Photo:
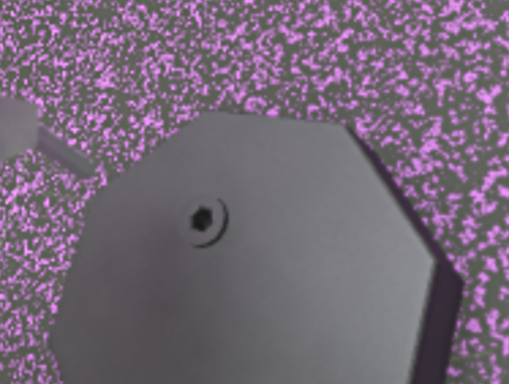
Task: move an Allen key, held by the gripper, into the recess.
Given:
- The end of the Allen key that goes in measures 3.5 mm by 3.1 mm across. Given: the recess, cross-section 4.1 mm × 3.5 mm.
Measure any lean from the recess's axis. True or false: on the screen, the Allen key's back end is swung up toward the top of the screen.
True
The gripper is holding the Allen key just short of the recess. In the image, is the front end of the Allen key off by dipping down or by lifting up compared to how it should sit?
down
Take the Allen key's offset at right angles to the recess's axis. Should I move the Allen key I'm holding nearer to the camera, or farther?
I should move it nearer.
